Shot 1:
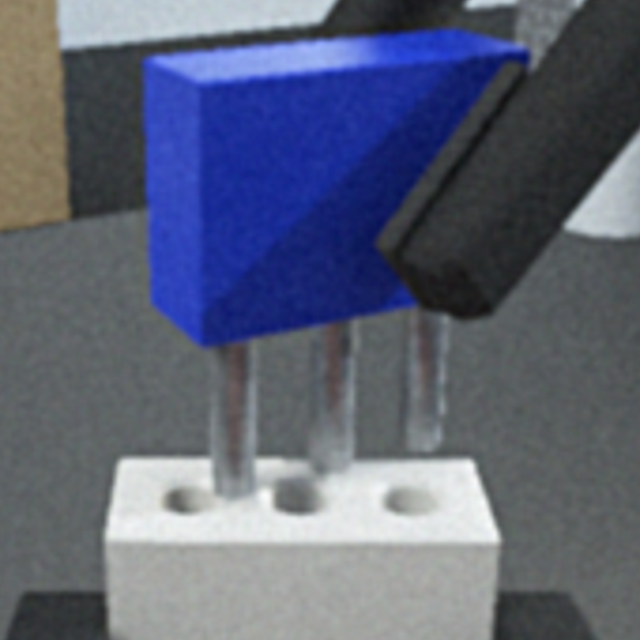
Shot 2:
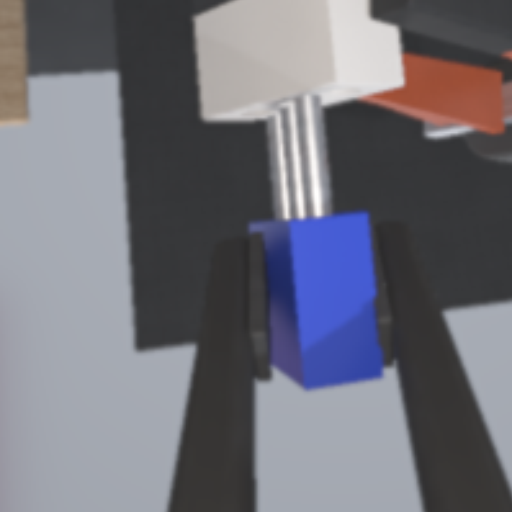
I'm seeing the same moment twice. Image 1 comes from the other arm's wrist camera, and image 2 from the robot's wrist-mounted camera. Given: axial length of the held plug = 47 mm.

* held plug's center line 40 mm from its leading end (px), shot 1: [338, 116]
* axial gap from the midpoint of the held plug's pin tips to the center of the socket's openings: 1.3 mm
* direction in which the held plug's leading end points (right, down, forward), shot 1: [0.01, 0.94, 0.34]
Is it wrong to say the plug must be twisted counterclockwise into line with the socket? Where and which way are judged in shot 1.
Yes
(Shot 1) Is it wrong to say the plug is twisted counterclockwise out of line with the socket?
No
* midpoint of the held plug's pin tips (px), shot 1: [329, 464]
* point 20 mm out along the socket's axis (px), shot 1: [302, 328]
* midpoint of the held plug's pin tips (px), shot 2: [291, 107]
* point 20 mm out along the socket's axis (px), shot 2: [308, 208]
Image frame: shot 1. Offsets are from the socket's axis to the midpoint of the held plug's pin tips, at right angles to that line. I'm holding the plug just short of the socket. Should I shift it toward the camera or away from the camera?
I should shift it toward the camera.
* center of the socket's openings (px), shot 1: [298, 496]
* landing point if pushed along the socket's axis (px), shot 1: [329, 474]
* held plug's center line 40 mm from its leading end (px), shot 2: [312, 329]
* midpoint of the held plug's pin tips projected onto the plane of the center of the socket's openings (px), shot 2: [291, 100]
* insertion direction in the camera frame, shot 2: [-0.10, -0.98, 0.15]
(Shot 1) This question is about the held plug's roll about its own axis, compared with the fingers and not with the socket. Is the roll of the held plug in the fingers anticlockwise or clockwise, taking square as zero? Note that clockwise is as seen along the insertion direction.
clockwise
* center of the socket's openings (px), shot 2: [297, 103]
